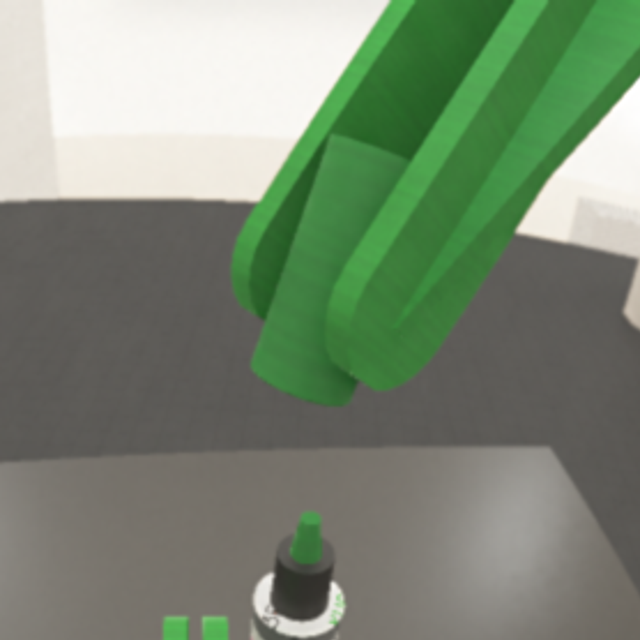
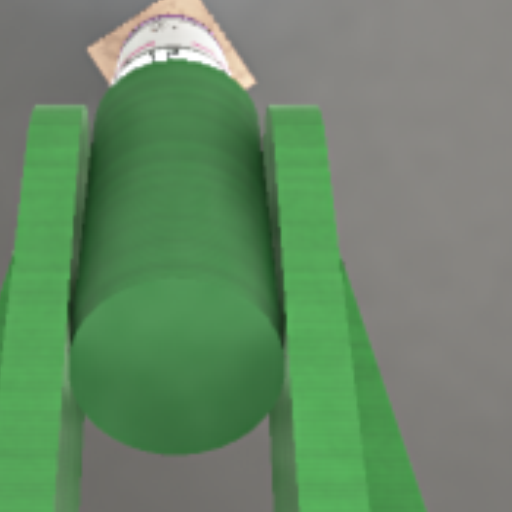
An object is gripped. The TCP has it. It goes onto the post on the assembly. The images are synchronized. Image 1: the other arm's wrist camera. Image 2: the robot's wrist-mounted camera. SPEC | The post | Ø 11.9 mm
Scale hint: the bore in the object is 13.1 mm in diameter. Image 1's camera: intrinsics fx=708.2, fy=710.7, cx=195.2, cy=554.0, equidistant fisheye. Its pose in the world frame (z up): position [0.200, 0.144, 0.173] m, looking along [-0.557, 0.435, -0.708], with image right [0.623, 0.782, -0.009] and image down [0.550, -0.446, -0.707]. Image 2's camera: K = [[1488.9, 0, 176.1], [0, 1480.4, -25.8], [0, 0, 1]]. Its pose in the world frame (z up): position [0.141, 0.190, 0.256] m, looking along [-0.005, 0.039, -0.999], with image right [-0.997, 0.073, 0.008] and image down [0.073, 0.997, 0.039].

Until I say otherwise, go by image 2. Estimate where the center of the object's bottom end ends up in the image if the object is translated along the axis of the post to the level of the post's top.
(174, 93)

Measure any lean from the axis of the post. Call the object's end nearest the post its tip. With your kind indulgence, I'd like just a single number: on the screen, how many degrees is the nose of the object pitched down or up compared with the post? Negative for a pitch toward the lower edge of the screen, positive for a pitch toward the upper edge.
+21°

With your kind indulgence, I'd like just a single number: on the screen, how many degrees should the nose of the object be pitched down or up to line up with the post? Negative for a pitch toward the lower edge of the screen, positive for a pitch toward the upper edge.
-21°

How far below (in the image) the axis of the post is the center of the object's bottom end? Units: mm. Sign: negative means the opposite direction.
-6

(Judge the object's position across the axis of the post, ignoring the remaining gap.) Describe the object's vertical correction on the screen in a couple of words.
Move it down

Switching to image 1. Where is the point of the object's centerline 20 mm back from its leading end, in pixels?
(349, 253)

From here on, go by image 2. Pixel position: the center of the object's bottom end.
(176, 131)

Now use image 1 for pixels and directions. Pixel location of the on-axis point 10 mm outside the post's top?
(316, 472)

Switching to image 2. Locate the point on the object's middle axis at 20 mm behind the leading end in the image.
(176, 253)

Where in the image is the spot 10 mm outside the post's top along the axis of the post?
(175, 159)

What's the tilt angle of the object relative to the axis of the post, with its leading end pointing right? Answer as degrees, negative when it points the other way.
0

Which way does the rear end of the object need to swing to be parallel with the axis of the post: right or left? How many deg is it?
0°

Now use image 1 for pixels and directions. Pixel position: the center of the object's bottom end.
(300, 383)

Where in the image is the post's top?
(310, 518)

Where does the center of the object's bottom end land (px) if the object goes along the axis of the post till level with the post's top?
(285, 530)

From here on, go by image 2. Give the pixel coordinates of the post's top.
(174, 144)
